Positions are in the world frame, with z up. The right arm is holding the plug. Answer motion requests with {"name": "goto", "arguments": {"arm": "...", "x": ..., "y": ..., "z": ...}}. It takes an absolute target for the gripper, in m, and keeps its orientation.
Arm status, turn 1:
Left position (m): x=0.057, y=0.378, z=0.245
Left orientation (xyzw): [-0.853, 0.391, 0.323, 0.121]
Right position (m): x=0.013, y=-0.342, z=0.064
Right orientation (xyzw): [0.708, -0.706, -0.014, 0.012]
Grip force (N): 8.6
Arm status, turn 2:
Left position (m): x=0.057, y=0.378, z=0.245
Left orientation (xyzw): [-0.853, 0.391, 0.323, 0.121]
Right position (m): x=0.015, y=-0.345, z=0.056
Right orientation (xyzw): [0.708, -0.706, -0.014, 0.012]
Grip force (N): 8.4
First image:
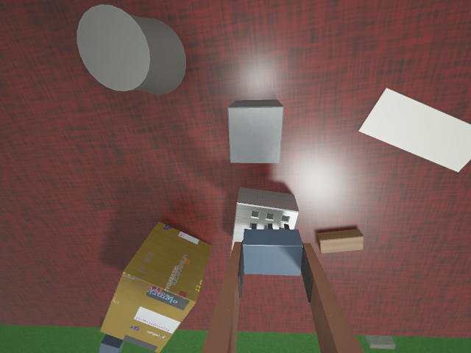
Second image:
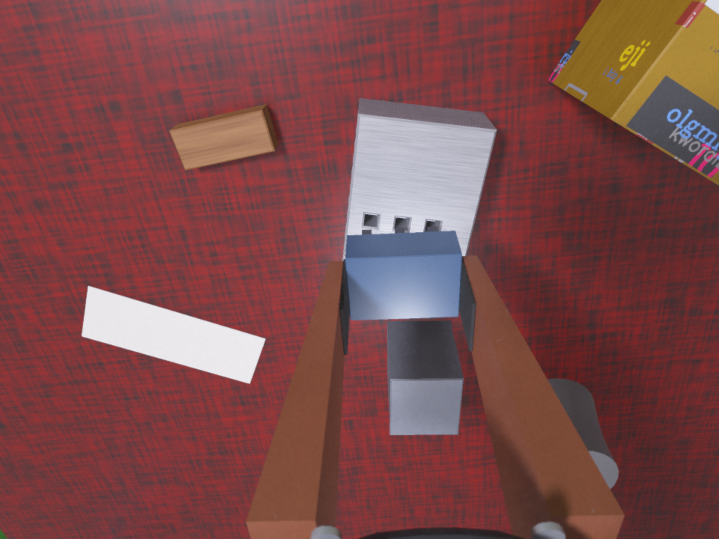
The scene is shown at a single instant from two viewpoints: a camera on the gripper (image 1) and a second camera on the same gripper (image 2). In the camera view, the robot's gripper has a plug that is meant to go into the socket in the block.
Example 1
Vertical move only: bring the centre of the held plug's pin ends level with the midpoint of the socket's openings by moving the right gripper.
{"name": "goto", "arguments": {"arm": "right", "x": 0.015, "y": -0.345, "z": 0.047}}
